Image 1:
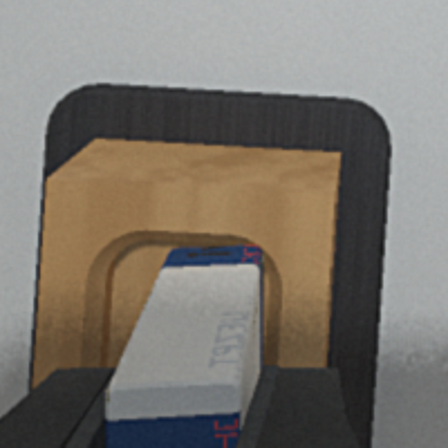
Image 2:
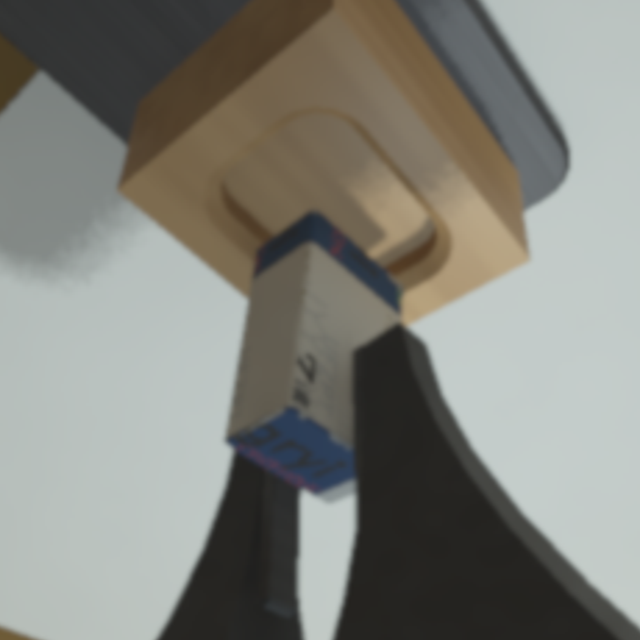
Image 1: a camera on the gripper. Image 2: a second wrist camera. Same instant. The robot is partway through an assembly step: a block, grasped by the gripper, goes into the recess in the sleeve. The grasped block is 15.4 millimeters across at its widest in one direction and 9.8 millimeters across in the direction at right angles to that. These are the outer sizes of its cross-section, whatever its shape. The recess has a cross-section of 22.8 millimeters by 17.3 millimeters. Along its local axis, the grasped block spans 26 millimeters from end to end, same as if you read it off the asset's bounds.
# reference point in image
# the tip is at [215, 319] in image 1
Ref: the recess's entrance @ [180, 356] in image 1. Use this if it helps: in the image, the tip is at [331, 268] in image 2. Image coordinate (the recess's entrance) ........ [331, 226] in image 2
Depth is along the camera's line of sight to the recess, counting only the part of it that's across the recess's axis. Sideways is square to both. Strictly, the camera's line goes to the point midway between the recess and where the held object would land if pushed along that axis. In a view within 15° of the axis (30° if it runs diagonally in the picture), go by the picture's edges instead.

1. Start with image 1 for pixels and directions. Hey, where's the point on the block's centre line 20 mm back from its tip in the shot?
[186, 434]
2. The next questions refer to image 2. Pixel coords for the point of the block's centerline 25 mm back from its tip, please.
[312, 448]
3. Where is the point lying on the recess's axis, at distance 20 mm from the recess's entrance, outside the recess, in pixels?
[325, 364]
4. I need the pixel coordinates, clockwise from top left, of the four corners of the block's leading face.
[253, 249], [314, 205], [406, 286], [345, 322]
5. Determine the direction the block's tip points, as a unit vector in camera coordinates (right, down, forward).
[0.07, -0.86, 0.50]
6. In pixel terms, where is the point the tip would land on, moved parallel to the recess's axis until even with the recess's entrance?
[331, 265]
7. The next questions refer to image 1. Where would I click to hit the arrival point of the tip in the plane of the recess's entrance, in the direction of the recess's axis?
[216, 317]
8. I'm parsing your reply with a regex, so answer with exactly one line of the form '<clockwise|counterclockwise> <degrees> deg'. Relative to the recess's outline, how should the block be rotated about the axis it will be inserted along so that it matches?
clockwise 4 deg
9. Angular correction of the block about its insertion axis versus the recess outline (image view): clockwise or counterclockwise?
clockwise
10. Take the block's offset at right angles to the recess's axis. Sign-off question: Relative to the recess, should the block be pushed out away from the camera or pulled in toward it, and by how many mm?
Out away from the camera, 5.2 mm
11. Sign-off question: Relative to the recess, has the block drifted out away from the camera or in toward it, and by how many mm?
In toward the camera, 5.2 mm
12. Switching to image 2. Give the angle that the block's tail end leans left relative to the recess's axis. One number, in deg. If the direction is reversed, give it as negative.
3
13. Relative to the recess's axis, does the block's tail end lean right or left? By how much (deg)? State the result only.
Left, 3°
